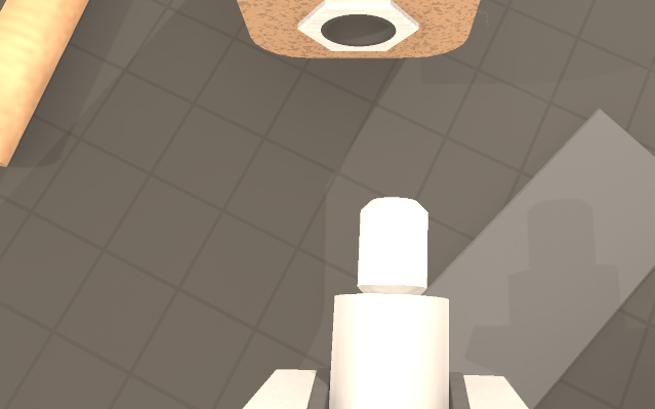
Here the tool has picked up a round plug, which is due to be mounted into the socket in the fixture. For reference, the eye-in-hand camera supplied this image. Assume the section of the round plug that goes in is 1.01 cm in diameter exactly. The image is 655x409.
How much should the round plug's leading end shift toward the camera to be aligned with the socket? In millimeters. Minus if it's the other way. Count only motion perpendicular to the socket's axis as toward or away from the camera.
2.5
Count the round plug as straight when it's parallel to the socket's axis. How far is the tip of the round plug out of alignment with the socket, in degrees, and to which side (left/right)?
3 degrees, right
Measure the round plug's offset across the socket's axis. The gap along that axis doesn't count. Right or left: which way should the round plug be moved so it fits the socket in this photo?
left
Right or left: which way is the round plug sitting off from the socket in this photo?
right
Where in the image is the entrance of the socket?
[358, 31]
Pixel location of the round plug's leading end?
[394, 202]
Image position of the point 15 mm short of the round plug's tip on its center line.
[391, 305]
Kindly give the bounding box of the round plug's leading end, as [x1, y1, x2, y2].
[371, 197, 417, 206]
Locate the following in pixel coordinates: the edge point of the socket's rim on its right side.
[390, 30]
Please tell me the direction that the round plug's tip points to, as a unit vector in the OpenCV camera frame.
[0.03, -0.94, 0.33]
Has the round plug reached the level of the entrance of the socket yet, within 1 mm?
no
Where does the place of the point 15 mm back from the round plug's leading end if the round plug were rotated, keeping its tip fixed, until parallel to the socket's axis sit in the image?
[396, 305]
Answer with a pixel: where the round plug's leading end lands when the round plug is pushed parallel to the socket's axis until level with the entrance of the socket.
[391, 37]
